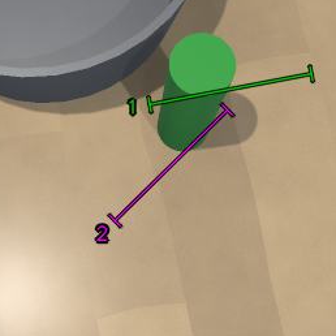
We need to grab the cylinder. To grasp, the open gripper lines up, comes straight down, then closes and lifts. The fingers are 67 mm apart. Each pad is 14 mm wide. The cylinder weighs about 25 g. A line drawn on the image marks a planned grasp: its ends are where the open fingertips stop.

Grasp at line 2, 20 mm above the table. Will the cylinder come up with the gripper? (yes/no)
no
